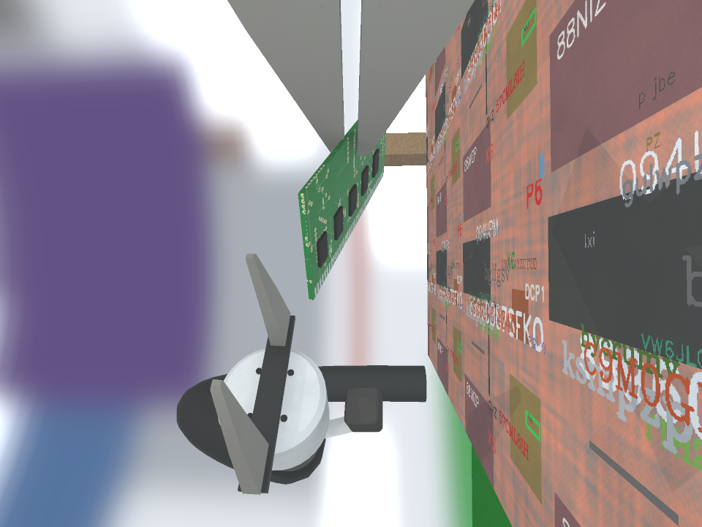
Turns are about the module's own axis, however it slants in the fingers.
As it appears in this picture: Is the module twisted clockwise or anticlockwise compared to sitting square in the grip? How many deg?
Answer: 19° clockwise
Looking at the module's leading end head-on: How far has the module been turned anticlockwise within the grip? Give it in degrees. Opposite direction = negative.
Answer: +19
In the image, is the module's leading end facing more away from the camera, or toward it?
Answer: away
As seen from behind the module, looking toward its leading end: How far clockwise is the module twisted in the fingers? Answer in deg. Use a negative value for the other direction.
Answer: +19
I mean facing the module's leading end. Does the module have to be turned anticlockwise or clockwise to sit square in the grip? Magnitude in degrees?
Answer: 19° clockwise
